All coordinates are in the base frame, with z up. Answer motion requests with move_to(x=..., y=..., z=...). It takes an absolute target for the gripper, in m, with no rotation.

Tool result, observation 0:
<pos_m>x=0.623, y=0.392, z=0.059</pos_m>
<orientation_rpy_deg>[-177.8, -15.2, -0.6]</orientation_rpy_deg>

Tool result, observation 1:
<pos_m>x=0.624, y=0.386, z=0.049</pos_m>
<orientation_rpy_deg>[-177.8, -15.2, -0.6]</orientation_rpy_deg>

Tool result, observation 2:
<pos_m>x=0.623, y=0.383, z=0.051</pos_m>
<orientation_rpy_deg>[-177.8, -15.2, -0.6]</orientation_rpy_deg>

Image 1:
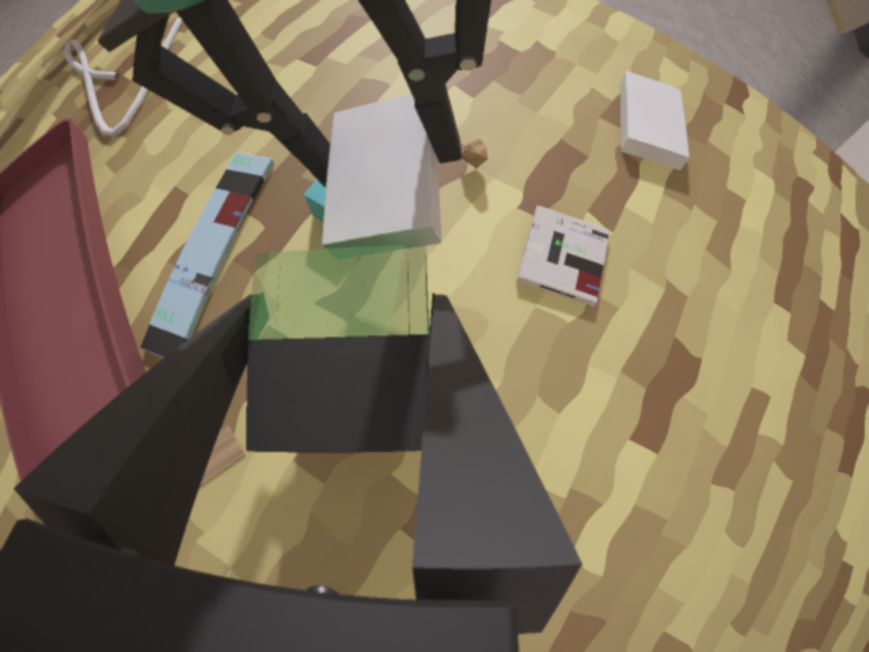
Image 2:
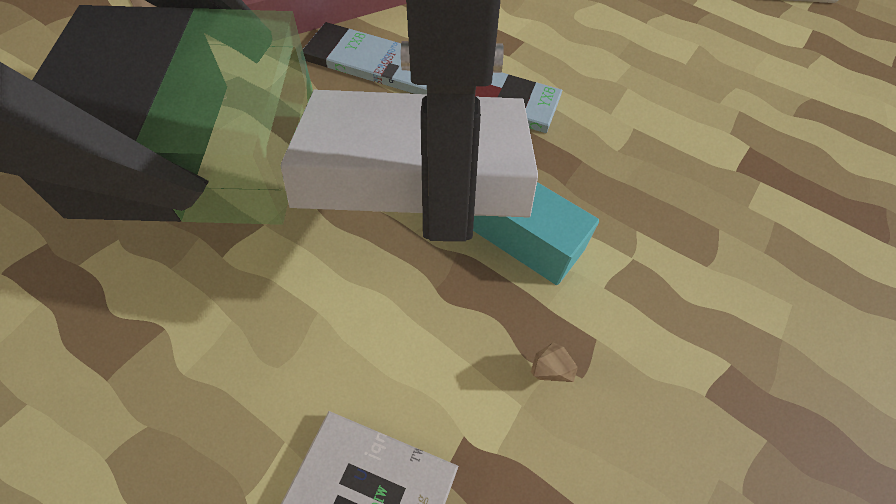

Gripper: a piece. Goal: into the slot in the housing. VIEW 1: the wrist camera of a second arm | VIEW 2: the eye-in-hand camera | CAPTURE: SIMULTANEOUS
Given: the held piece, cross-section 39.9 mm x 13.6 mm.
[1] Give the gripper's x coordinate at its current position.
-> 0.623 m
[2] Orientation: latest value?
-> [-177.8, -15.2, -0.6]
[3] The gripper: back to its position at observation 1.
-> move_to(x=0.624, y=0.386, z=0.049)
